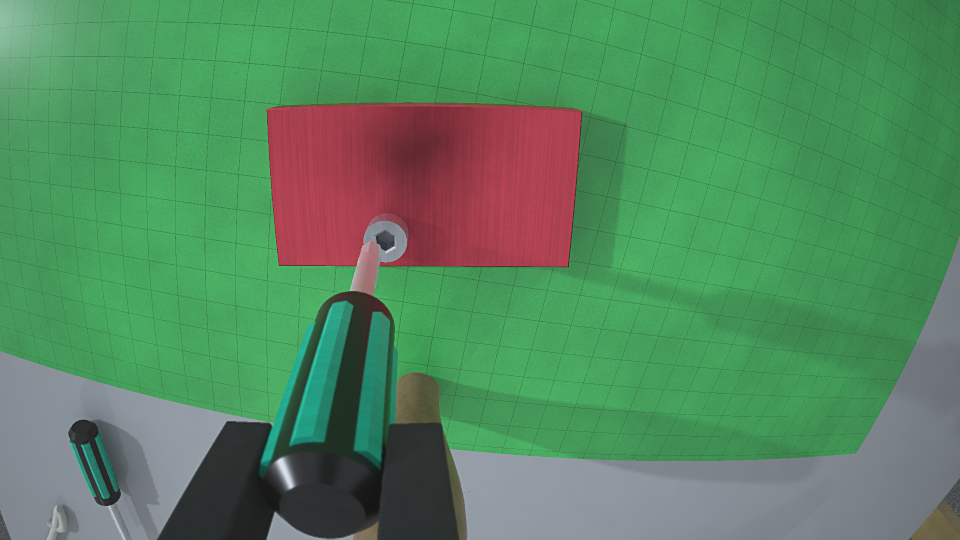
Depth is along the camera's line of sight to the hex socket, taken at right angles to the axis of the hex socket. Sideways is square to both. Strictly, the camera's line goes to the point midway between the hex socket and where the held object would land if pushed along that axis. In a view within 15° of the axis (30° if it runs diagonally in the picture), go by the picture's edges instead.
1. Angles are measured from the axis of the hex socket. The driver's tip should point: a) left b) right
b
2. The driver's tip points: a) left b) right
a
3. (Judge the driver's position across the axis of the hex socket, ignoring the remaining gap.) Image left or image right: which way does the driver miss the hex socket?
Image left
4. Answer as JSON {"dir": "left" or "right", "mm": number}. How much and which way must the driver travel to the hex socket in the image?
{"dir": "right", "mm": 3.3}
